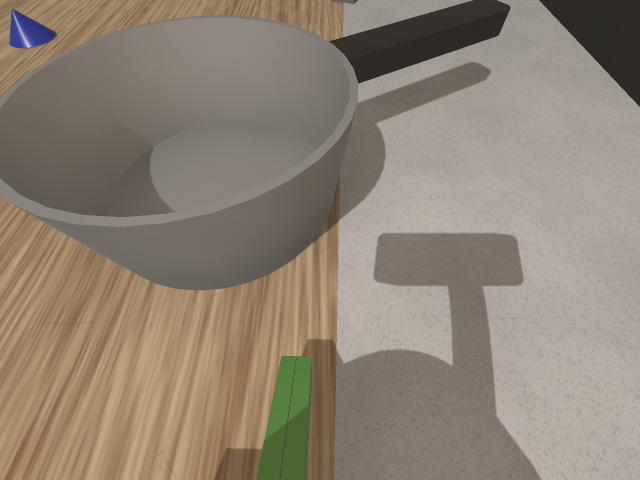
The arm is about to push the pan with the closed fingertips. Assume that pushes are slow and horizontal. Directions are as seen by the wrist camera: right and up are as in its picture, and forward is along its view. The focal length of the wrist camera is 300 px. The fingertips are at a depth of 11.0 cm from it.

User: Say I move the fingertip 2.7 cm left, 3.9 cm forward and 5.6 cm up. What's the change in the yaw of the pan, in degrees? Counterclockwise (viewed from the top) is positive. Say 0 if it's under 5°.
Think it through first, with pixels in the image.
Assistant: The push goes from (297, 368) to (247, 221).
In the image, it goes mostly up.
The center of mass is at (224, 153). Projected to the push's height, it's at (229, 167).
The push's line passes through the center of mass.
Pushing up, through the center of mass, slides it with almost no turn.
Answer: 0

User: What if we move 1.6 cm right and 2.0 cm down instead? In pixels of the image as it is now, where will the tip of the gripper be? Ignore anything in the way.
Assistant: (340, 423)

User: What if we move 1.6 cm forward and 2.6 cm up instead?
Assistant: (300, 290)

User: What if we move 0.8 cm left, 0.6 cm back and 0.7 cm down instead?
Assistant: (273, 394)

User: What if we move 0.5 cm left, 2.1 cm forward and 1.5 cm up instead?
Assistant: (289, 312)
